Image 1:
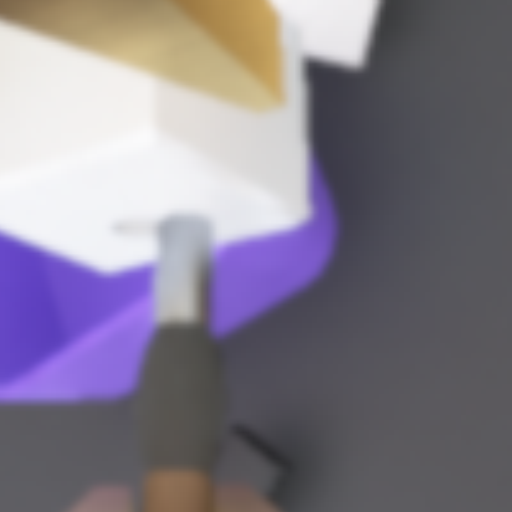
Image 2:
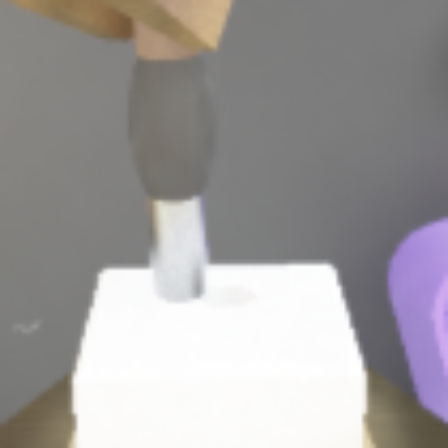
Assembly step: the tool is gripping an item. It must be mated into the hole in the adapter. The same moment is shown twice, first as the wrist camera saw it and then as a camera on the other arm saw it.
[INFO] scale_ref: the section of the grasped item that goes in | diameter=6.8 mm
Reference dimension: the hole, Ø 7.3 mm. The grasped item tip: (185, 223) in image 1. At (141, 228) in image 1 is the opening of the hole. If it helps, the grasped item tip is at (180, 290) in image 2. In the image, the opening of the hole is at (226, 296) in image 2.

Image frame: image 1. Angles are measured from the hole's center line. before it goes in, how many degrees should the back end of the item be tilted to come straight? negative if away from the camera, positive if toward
-4.4°
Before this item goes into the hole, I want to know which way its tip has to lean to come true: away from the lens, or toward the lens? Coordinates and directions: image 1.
Toward the lens
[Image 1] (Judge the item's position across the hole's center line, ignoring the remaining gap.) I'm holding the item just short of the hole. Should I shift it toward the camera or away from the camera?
I should shift it away from the camera.
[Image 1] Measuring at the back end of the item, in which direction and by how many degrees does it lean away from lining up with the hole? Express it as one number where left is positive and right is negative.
+2.2°
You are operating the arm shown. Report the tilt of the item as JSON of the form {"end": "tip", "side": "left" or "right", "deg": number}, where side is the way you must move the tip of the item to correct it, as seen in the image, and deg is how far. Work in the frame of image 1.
{"end": "tip", "side": "left", "deg": 2.2}
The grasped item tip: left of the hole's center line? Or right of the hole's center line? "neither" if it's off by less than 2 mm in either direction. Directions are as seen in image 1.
right
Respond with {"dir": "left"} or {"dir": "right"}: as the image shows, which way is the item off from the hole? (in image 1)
{"dir": "right"}
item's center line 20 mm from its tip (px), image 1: (181, 386)
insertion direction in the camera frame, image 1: [-0.02, -0.96, 0.29]
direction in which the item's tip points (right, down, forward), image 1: [0.02, -0.93, 0.36]
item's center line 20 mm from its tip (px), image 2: (172, 138)
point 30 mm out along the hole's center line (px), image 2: (222, 55)
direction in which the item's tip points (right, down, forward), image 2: [0.03, 0.92, 0.39]
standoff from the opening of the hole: 0 mm
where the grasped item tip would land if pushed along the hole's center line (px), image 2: (180, 293)
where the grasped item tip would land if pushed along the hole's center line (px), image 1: (185, 220)
